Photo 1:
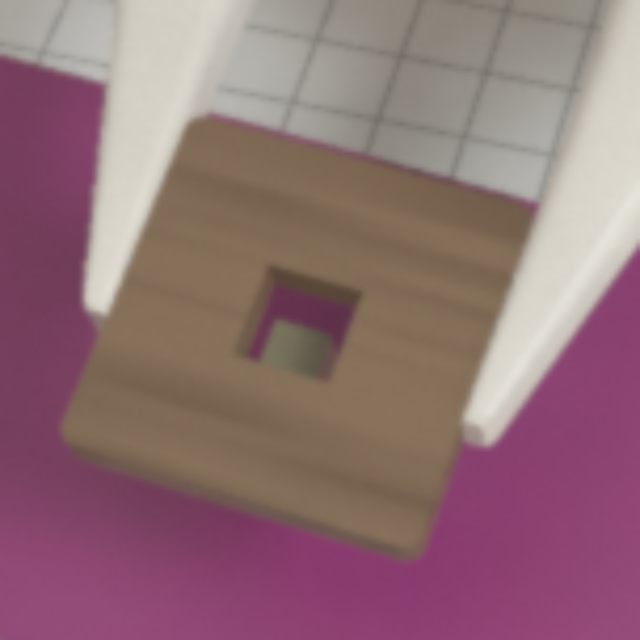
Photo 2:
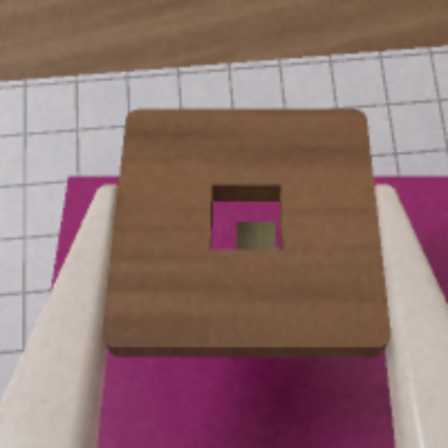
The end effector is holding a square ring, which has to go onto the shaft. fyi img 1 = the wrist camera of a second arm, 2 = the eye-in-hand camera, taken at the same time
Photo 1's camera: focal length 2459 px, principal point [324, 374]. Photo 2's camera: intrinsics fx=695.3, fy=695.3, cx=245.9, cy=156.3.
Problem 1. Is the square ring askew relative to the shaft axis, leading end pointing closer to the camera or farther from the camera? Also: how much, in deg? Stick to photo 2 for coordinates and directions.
0°
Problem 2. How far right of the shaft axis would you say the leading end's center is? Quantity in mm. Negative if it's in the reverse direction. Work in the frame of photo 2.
-1.5
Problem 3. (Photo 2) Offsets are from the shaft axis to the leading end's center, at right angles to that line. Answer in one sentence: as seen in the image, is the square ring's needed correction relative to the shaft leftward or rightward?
Its needed correction is rightward.
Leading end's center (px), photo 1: [304, 341]
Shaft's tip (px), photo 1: [293, 353]
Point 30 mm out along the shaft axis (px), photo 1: [252, 233]
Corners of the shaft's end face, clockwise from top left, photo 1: [276, 319], [330, 335], [310, 388], [256, 371]
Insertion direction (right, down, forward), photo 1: [0.11, 0.36, 0.93]
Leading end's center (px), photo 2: [246, 231]
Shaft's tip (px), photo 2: [256, 239]
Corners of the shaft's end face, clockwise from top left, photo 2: [236, 221], [275, 221], [276, 257], [236, 257]
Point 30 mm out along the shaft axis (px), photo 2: [259, 131]
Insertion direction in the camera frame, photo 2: [0.00, 0.53, 0.85]
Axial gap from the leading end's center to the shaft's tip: 3.5 mm
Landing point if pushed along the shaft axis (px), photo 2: [246, 241]
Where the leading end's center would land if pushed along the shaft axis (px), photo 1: [308, 354]
